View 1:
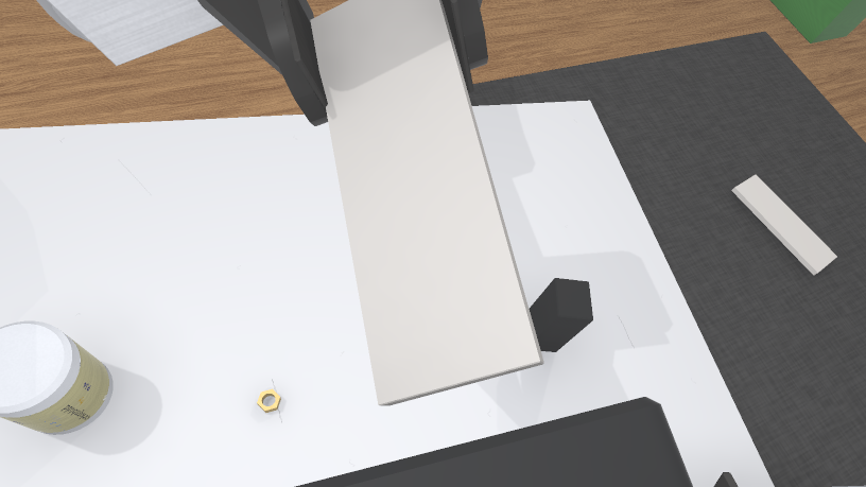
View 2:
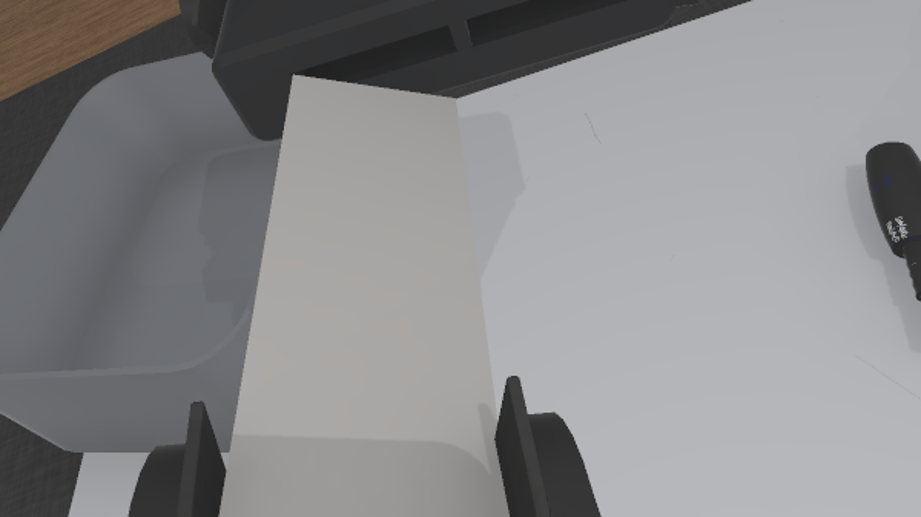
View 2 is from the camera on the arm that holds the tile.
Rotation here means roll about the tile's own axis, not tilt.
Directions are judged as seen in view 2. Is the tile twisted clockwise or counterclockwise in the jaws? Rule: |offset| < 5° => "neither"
clockwise
